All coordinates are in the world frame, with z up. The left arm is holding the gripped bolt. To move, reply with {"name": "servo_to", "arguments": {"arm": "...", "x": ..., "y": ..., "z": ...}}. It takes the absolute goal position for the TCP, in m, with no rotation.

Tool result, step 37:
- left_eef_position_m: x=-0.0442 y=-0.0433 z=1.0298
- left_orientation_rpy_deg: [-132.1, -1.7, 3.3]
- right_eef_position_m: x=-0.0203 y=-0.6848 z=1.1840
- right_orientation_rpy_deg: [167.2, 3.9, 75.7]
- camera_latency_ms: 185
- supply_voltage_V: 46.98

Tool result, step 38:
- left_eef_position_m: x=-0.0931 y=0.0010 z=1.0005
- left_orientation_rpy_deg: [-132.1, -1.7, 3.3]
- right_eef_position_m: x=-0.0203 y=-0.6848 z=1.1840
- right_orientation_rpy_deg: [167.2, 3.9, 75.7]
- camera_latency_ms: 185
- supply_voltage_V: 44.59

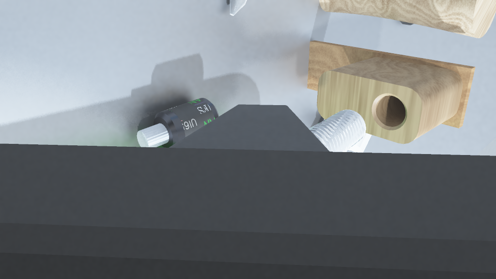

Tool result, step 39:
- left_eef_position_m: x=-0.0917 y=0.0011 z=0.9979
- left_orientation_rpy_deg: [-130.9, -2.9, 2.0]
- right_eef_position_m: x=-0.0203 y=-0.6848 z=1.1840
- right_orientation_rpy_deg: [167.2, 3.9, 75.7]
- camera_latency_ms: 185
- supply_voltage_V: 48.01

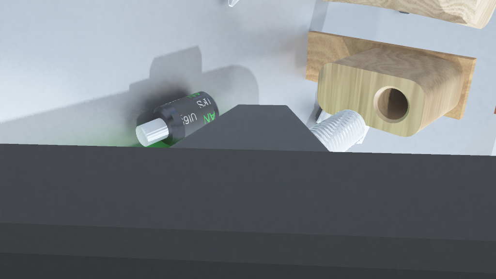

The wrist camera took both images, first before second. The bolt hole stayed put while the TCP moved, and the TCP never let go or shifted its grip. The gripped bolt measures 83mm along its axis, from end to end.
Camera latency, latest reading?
185 ms
